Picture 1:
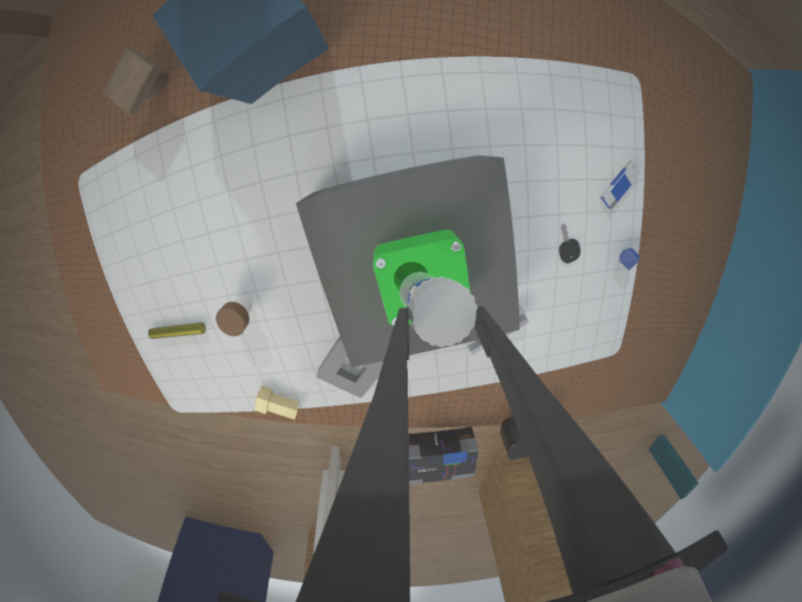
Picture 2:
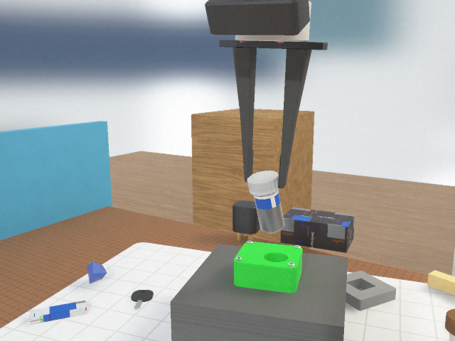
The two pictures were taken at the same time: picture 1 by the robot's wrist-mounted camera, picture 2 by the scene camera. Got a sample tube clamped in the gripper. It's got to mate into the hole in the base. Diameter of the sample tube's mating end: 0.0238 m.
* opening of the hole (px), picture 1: (411, 278)
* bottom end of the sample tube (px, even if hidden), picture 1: (419, 291)
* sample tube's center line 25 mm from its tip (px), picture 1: (429, 300)
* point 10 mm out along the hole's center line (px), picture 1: (412, 284)
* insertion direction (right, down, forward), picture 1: [-0.05, -0.44, 0.90]
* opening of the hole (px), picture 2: (275, 257)
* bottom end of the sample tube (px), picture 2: (272, 227)
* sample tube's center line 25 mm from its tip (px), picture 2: (268, 205)
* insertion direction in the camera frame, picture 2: [0.00, 0.98, 0.20]
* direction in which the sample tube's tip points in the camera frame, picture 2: [0.21, 0.91, 0.35]
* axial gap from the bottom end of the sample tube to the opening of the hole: 32 mm
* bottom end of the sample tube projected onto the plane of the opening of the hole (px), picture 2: (272, 258)
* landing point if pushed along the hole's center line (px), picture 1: (414, 272)

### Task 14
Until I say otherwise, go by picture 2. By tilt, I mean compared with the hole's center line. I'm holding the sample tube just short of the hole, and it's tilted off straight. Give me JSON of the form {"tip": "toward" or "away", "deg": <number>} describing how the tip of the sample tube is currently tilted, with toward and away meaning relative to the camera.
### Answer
{"tip": "away", "deg": 10}

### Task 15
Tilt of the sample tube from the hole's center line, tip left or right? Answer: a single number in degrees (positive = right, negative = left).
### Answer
11

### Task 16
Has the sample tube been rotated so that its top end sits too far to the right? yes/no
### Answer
no
